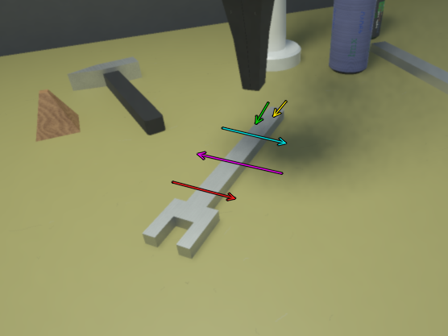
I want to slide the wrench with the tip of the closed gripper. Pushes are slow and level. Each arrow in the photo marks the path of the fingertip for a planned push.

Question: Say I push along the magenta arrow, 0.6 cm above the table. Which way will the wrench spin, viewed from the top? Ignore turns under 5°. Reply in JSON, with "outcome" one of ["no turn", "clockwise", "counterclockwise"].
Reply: {"outcome": "counterclockwise"}
